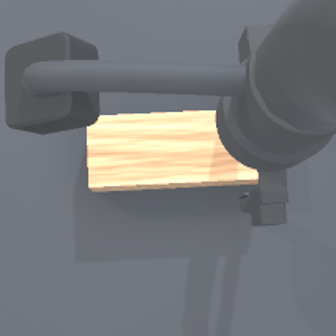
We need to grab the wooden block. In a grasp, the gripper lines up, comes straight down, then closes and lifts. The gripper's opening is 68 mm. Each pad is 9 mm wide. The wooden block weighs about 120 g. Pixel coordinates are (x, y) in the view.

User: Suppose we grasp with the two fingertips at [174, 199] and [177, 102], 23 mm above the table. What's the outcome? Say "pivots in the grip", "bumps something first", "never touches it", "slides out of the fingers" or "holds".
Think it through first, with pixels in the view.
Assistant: Way in: clear.
The fingers overlap it by 10 mm from their tips.
Width at the pads: 48 mm
Once gripped, the pads press on it about 5° from head-on.
Weight: about 120 g
Center of mass: [174, 151], 1 mm horizontally from the middle of where it's gripped
The pads can hold that.
Answer: holds
